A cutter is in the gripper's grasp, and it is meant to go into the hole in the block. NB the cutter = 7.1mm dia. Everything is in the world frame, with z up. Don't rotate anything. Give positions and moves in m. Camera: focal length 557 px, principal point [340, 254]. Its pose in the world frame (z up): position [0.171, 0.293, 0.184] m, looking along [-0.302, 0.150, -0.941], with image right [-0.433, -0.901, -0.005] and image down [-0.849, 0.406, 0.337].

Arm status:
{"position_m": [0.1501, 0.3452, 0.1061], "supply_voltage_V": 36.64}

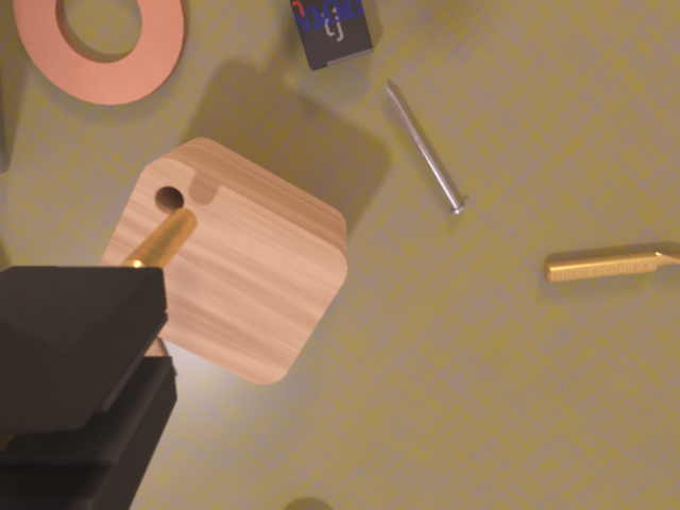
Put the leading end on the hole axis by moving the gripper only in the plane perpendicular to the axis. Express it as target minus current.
[0.0054, 0.0040, 0.0000]

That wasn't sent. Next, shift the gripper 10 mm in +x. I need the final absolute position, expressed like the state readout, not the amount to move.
[0.1601, 0.3452, 0.1061]
